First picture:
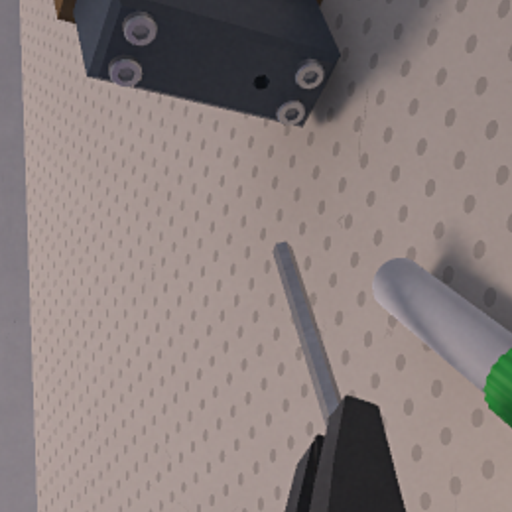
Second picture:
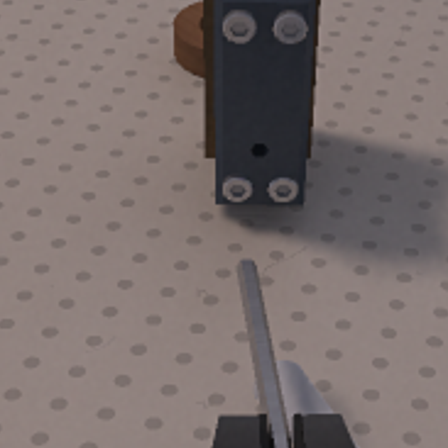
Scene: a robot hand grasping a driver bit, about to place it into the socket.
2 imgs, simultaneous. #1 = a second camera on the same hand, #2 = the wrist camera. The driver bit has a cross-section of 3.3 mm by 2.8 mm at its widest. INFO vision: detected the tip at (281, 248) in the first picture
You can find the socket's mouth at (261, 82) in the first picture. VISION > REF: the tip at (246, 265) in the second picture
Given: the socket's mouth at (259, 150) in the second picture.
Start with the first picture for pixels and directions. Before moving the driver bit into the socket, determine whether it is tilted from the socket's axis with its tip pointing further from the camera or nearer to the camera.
Further
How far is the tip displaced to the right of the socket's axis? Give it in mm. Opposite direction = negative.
-6.3
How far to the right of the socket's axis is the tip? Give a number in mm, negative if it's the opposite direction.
-6.3
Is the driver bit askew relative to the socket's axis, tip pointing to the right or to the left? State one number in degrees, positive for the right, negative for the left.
0.5
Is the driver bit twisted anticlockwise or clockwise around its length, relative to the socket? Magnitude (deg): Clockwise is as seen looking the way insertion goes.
Unclear from this view: probably between 12.0° clockwise and 20.0° anticlockwise. I'd look again from closer, or from another side.
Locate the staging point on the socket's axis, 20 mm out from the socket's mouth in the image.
(286, 151)
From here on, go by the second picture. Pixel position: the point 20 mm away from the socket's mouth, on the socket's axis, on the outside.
(261, 212)
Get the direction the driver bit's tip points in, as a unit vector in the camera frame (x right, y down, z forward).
[-0.11, -0.62, 0.77]
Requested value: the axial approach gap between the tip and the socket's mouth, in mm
42.6 mm
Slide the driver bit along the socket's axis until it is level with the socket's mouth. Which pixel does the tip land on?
(244, 123)
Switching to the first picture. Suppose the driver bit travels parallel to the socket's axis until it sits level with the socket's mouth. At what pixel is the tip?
(227, 88)
